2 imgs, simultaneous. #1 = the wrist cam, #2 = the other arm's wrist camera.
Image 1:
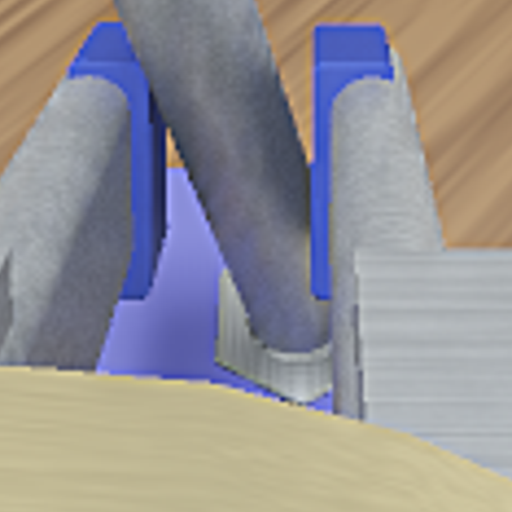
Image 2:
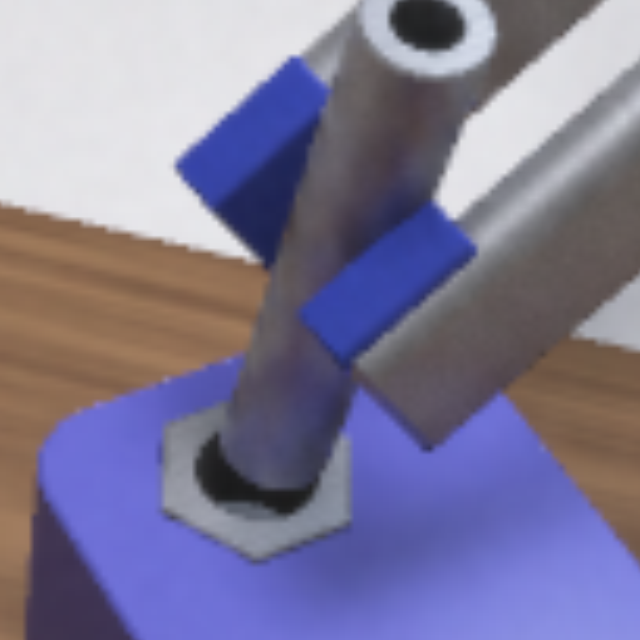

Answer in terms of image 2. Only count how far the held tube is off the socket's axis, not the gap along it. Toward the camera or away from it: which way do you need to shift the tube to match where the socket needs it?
Toward

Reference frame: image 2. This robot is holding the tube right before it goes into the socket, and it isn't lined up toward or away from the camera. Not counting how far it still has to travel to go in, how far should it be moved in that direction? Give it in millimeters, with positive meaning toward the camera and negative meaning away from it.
+1.4 mm

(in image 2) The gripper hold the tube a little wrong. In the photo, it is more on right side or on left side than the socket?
Right side

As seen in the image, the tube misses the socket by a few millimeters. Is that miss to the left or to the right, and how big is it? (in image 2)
To the right, 1.6 mm

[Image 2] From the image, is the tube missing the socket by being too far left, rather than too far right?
No

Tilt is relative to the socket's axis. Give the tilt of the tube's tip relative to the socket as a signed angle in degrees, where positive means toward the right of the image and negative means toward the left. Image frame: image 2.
-4.7°

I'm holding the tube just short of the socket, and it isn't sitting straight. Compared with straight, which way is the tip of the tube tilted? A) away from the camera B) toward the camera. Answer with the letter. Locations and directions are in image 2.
A

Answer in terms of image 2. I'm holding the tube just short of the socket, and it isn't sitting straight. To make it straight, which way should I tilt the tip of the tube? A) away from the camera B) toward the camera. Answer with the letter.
B
